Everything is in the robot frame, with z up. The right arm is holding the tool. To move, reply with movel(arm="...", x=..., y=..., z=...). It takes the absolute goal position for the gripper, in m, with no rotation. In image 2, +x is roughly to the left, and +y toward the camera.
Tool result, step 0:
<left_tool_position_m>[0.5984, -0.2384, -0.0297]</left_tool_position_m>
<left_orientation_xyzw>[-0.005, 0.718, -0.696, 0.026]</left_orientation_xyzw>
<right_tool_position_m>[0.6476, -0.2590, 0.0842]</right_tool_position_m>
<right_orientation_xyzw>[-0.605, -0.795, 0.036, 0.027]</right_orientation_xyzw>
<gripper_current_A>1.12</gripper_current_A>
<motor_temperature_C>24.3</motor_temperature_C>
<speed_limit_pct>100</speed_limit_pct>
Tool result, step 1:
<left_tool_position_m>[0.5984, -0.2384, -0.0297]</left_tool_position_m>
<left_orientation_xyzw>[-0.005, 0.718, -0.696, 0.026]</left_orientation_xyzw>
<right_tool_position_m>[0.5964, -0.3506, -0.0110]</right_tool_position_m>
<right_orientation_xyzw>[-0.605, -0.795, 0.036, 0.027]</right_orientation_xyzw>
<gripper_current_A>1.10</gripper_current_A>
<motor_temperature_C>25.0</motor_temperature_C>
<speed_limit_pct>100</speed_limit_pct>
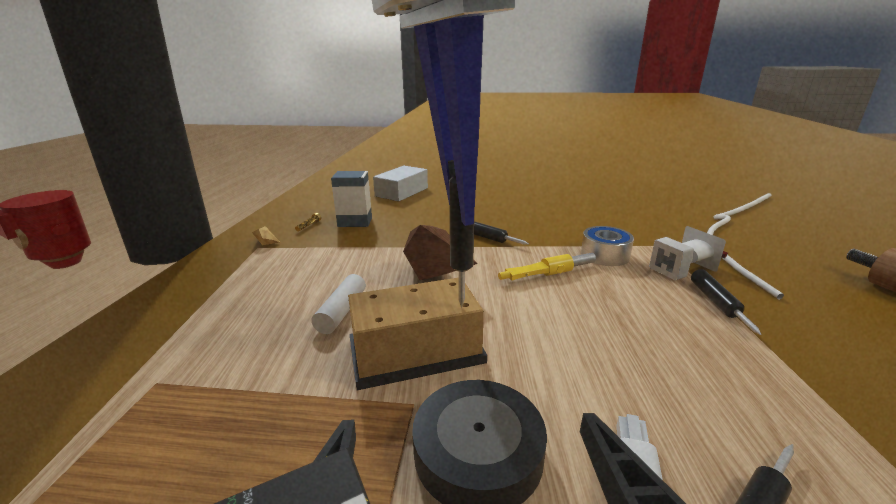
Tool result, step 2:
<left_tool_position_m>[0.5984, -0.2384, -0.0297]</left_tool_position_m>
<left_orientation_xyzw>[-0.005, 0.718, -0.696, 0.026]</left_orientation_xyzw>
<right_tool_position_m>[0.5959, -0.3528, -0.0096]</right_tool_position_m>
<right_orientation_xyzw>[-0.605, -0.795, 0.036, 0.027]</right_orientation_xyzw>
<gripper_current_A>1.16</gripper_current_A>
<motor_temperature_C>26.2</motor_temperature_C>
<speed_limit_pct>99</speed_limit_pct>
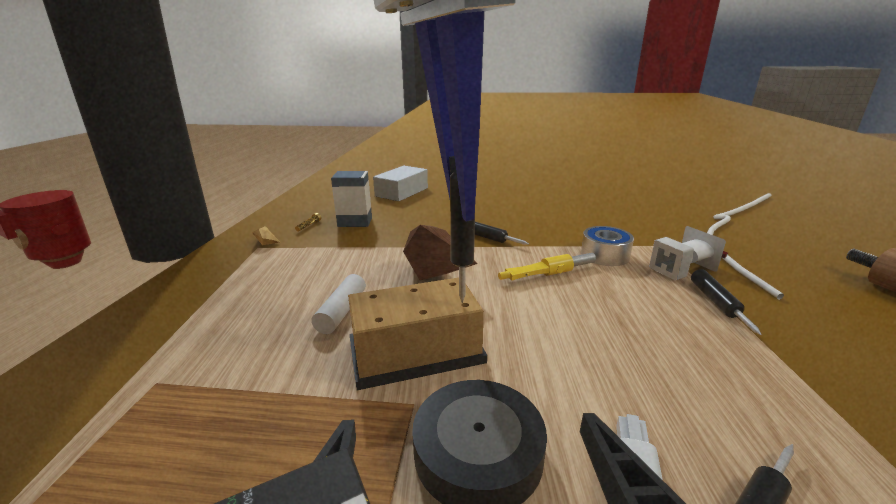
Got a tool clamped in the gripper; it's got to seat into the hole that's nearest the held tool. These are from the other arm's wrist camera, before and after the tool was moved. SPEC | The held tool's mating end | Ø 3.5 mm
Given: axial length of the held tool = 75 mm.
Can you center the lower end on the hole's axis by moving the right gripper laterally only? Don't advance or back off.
movel(arm="right", x=0.5942, y=-0.3533, z=-0.0096)
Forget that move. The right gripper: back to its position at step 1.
movel(arm="right", x=0.5964, y=-0.3506, z=-0.0110)
